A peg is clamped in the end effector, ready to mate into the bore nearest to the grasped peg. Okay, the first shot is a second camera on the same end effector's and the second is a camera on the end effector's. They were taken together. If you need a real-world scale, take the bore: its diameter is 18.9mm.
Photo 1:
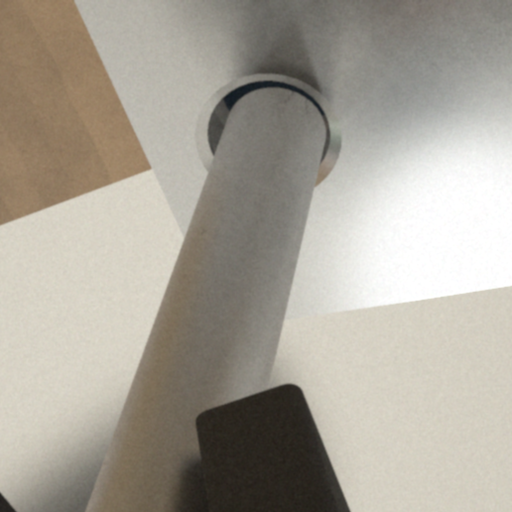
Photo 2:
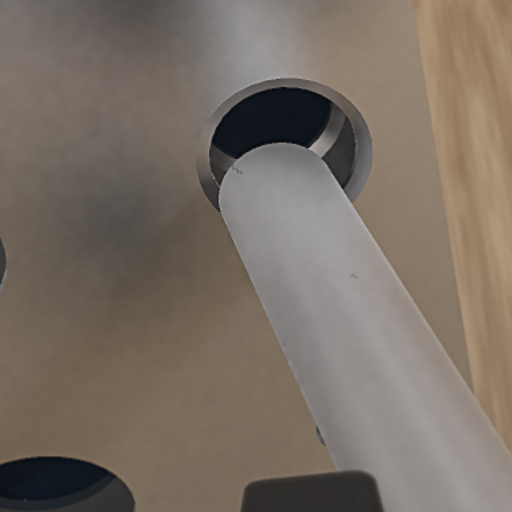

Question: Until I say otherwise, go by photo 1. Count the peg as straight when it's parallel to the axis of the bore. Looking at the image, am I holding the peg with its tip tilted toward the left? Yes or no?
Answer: No

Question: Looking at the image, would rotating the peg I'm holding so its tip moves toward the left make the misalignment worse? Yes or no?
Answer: No

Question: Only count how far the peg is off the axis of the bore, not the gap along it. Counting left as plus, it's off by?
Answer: -1.0 mm

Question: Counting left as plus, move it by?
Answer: 1.0 mm

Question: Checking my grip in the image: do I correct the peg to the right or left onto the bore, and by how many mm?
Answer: Left, 1.0 mm

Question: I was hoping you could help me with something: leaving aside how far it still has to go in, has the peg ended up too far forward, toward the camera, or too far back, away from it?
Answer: forward

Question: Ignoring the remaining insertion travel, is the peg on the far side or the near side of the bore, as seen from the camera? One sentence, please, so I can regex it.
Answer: It is on the near side.

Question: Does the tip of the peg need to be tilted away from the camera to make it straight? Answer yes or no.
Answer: yes

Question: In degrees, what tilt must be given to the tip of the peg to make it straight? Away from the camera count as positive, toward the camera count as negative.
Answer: +2°
